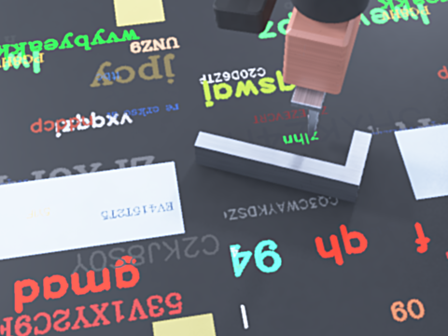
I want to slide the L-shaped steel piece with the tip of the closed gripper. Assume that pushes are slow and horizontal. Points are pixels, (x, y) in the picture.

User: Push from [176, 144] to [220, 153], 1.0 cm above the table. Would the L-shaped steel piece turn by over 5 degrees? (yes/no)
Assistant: no
